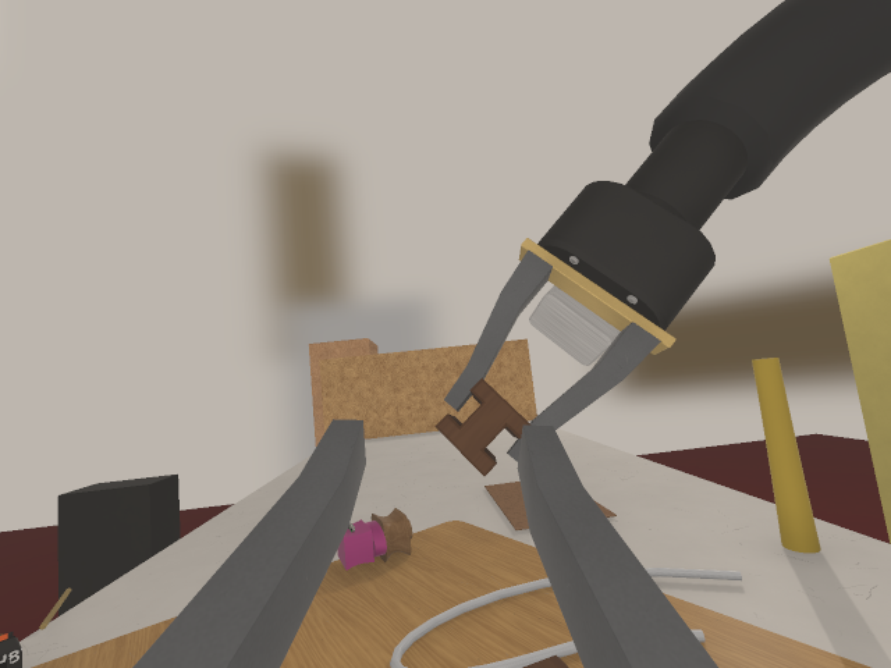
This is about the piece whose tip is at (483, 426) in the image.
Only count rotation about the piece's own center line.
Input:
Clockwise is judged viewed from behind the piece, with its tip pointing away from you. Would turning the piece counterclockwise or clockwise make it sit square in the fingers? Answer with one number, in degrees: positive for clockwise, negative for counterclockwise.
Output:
+5
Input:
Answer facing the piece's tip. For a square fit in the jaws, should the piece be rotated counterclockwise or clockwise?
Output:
counterclockwise
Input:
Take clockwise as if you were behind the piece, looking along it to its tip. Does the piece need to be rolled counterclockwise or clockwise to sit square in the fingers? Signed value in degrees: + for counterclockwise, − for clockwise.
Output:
-5
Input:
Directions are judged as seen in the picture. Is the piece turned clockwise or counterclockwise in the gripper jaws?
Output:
clockwise
